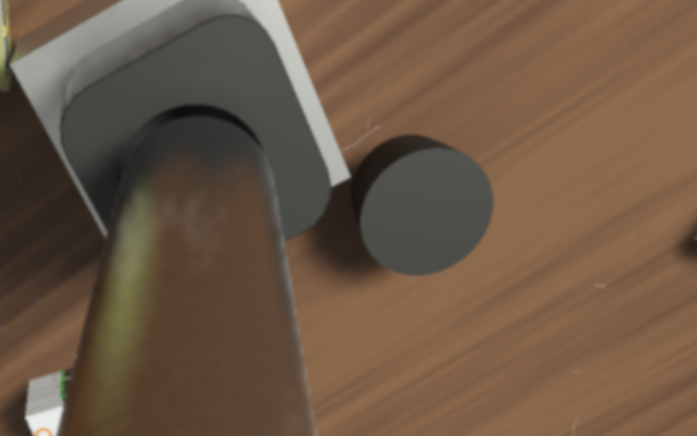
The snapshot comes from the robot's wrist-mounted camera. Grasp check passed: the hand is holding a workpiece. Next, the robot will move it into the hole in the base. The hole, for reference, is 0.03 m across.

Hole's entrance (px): x=192, y=180
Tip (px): x=196, y=195
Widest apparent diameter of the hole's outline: 153 px
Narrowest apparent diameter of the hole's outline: 144 px
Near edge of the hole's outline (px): x=171, y=107
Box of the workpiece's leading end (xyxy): [119, 116, 274, 267]
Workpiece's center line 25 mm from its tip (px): x=194, y=239
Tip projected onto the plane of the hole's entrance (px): x=192, y=180
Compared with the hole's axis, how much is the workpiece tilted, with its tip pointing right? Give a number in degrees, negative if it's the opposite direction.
5
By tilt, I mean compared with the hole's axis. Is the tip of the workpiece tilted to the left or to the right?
The tip is tilted to the right.
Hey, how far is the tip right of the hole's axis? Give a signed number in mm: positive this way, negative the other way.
0
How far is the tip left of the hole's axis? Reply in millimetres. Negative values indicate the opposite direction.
0
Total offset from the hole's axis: 0 mm
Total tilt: 6°
